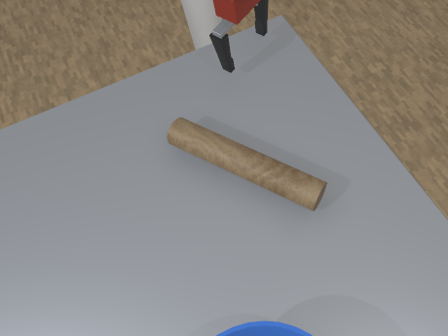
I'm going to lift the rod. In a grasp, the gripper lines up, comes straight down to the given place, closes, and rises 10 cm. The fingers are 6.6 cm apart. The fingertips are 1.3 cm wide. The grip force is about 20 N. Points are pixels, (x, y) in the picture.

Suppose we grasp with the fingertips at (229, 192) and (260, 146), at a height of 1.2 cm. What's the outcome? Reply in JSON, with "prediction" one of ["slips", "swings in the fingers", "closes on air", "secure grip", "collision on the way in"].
{"prediction": "secure grip"}
